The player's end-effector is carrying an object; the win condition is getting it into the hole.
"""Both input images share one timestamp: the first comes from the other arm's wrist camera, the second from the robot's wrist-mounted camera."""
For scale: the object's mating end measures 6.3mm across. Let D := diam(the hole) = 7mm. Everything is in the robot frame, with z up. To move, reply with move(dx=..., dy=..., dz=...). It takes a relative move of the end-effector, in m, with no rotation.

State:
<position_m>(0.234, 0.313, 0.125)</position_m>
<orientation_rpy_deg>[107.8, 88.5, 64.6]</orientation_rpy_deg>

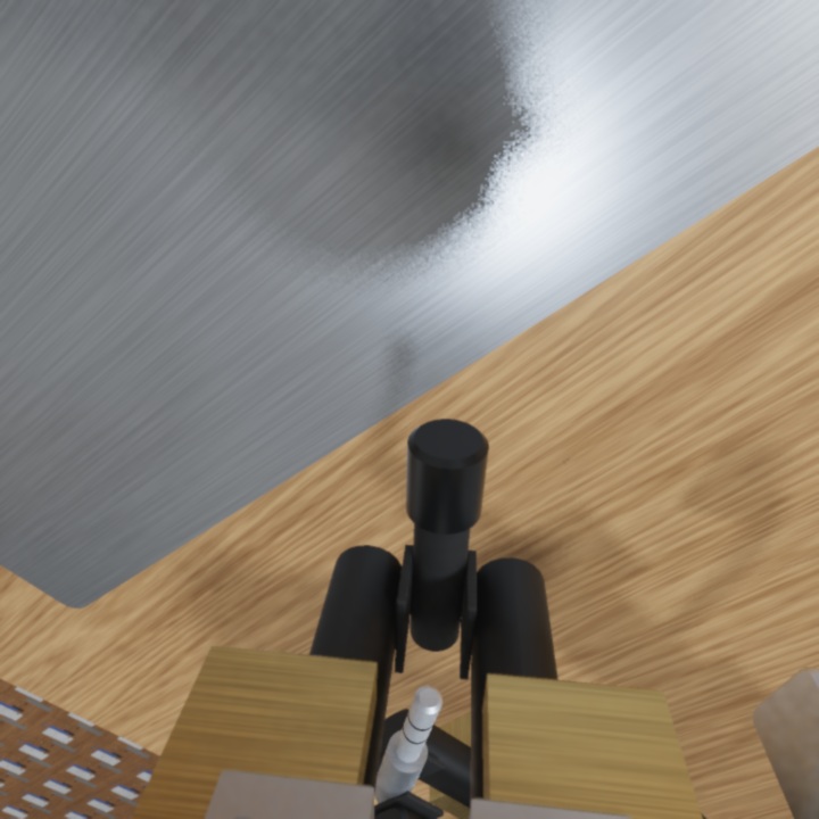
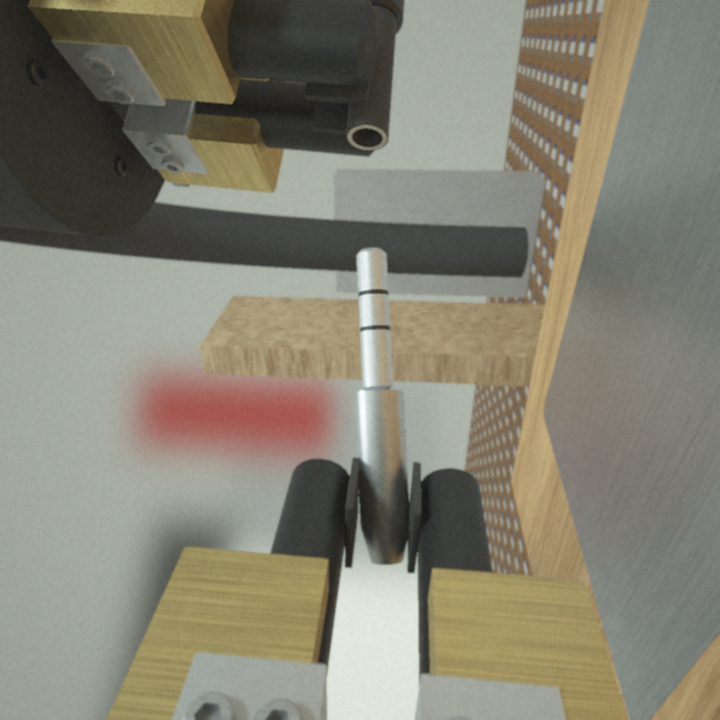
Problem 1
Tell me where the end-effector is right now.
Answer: (0.234, 0.313, 0.125)
